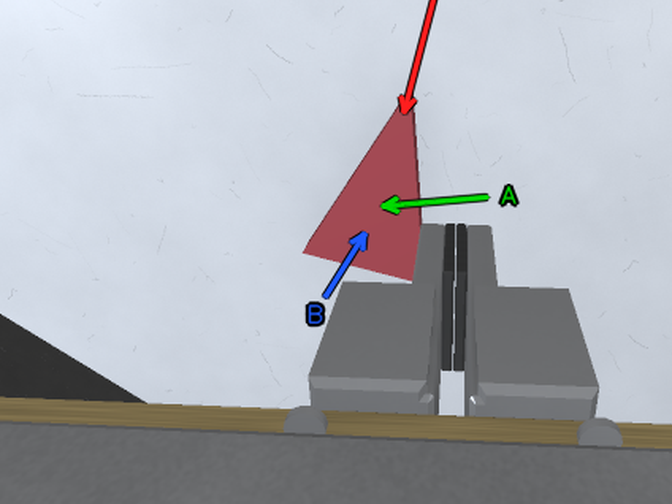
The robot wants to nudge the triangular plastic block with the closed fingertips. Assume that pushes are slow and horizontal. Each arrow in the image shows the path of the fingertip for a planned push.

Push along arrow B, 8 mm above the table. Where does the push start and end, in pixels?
From (325, 296) to (364, 234)

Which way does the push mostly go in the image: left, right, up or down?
up

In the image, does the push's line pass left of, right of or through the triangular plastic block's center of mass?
Through it

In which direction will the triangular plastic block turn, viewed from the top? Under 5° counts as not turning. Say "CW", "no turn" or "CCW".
no turn
